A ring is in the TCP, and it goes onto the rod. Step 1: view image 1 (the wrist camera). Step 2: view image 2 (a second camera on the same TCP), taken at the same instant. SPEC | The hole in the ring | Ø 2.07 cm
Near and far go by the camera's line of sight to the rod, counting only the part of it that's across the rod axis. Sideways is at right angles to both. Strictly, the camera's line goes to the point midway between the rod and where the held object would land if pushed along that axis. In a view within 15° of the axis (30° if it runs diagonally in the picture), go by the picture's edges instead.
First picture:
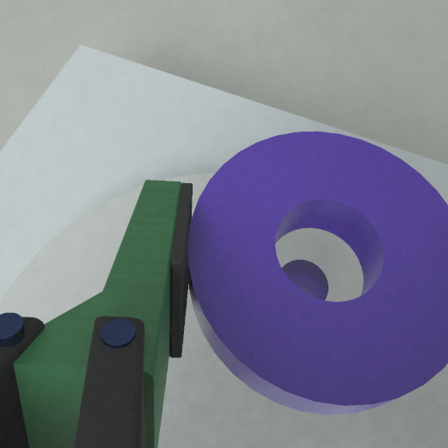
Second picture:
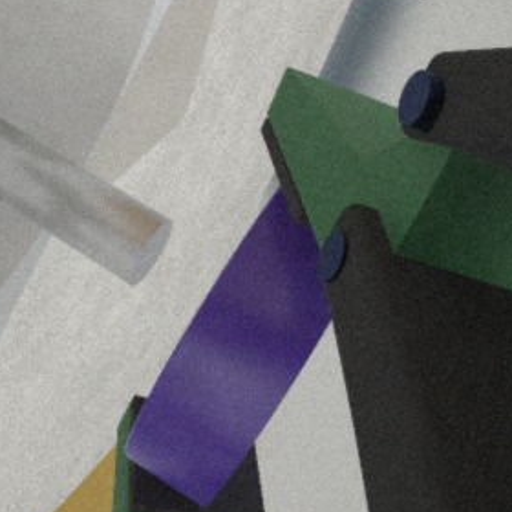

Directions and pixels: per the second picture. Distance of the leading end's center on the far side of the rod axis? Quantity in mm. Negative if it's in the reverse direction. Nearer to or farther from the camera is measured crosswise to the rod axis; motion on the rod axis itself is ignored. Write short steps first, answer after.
The second picture: leading end at [225, 307], rod at [152, 253]
The first picture: leading end at [314, 272], rod at [302, 284]
Let g be the gap along the axis, d the offset away from the second picture's camera, and s the offset downward in the second picture
s ≈ 1.2 mm
In the second picture it looks 14.1 mm out along the axis: 0.97 g + 0.23 d = 14.1
In the first picture it looks 3.5 mm out along the axis: 0.36 g + 0.93 d - 0.06 s = 3.5
Solving: g = 15.0 mm, d = -2.0 mm
Answer: -2.0

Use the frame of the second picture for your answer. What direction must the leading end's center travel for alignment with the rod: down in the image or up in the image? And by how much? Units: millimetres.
1.2 mm up
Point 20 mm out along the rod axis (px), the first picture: [318, 253]
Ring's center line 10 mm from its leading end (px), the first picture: [324, 255]
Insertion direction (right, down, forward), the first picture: [-0.02, 0.56, 0.83]
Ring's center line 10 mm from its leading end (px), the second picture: [280, 341]
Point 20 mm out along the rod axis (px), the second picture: [258, 318]
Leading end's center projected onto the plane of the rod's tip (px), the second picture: [145, 258]
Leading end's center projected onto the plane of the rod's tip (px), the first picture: [302, 293]
